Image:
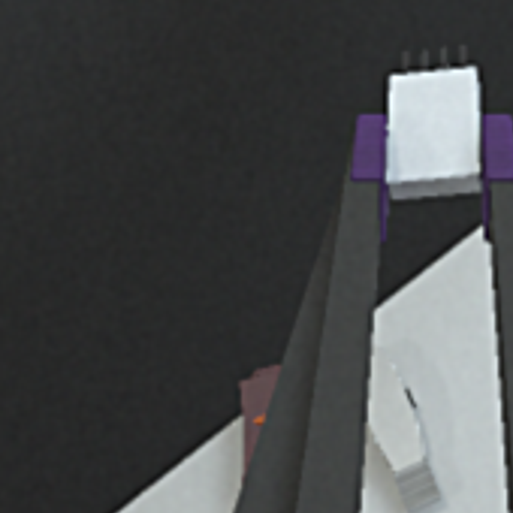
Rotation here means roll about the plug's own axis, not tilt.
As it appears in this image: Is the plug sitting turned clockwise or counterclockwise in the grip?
counterclockwise
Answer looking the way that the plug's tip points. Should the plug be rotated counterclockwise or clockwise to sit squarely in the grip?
clockwise
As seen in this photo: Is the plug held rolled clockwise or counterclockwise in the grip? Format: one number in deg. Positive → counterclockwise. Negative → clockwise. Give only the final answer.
8
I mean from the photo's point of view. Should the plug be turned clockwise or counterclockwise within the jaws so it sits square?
clockwise
